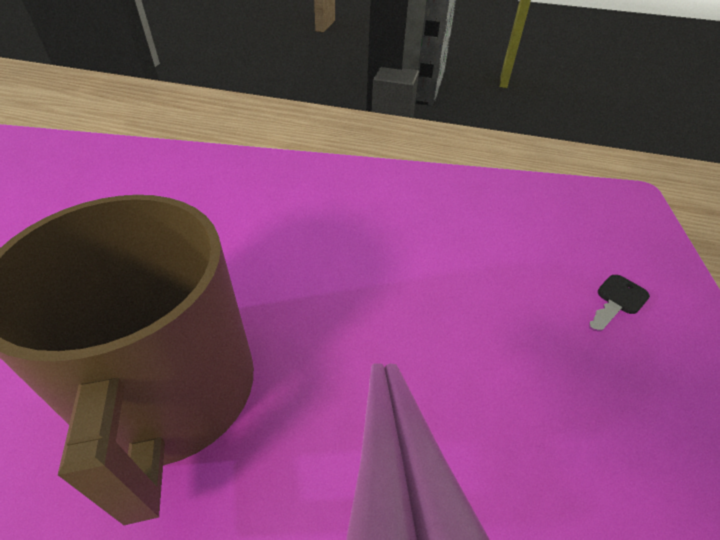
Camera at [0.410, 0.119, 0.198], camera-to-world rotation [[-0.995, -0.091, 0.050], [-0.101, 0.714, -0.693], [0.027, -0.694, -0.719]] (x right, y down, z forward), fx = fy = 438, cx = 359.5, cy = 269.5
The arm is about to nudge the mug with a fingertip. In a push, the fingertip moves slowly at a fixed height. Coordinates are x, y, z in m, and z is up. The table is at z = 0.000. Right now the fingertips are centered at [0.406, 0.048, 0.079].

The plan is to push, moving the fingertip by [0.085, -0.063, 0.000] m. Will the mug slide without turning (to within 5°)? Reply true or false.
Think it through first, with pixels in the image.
The push goes from [384, 373] to [189, 220].
In the image, it goes mostly left.
The center of mass is at [145, 352]. Projected to the push's height, it's at [106, 284].
The push's line passes above the center of mass.
Pushing left, above the center of mass, turns it counterclockwise.
Answer: false

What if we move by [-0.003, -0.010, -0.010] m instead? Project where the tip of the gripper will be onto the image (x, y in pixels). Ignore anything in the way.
[393, 365]

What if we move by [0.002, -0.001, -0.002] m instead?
[378, 373]

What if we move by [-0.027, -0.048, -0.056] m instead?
[439, 352]

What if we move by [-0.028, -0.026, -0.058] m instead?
[443, 396]

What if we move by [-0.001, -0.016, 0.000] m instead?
[388, 330]

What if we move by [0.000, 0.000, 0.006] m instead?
[385, 362]

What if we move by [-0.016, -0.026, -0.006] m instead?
[432, 323]
